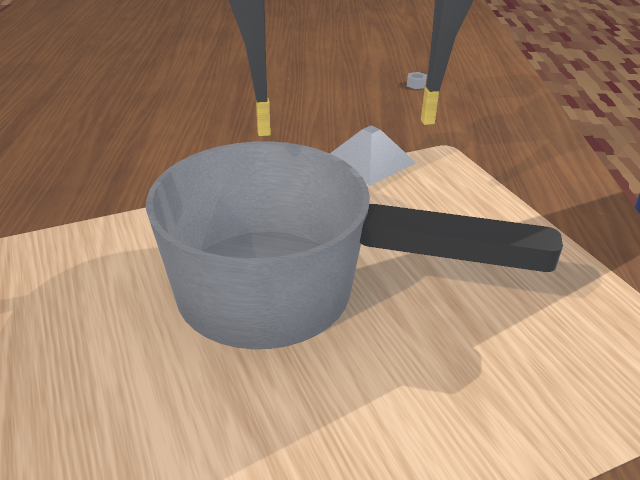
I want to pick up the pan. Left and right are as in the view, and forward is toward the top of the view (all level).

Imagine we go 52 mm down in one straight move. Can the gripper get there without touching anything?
Yes
